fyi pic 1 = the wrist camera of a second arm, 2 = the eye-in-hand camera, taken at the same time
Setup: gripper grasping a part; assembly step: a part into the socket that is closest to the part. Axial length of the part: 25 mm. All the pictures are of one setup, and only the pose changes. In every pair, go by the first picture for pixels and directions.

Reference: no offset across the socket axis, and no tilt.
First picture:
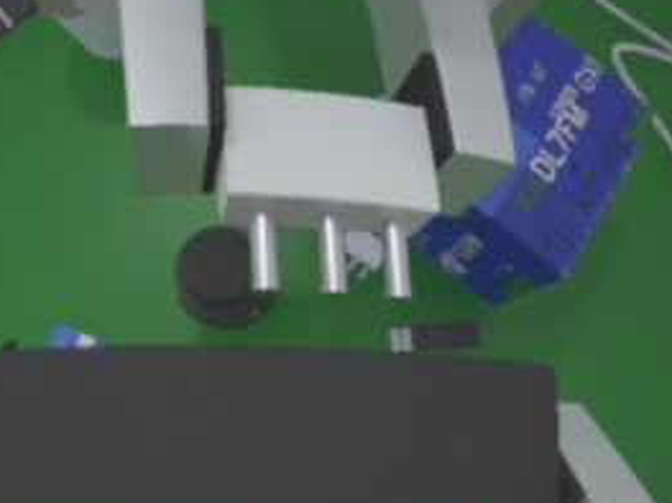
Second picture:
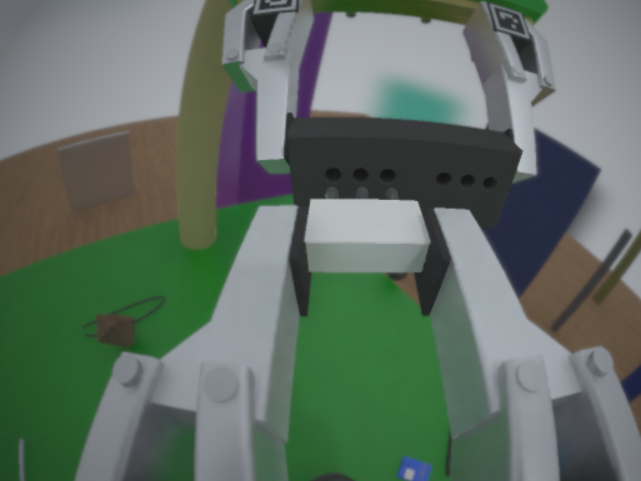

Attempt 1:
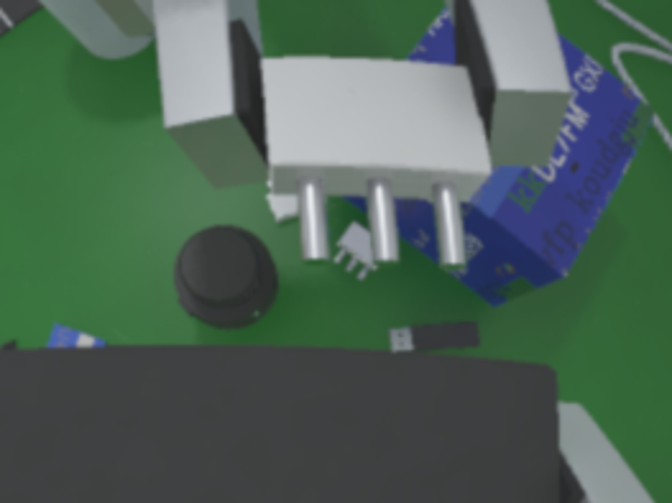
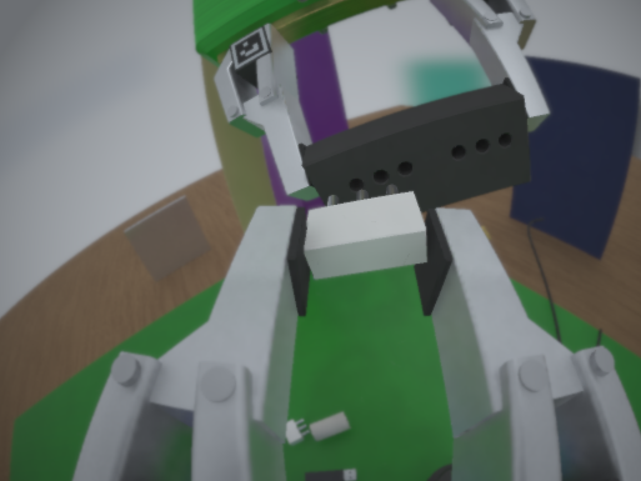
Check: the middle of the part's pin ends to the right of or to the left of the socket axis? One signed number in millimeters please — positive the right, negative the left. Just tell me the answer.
6.2

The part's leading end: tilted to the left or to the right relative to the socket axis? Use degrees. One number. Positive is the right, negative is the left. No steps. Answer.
0

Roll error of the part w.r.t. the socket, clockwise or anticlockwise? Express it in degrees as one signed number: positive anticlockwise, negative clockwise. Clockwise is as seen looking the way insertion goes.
-10

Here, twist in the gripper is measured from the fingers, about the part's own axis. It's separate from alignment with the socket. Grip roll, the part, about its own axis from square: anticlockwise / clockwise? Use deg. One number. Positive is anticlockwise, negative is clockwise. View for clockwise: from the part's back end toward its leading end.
14

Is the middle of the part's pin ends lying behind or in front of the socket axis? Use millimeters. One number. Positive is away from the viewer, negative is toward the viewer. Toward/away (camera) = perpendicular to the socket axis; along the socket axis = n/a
-1.5
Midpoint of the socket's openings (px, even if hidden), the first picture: [337, 369]
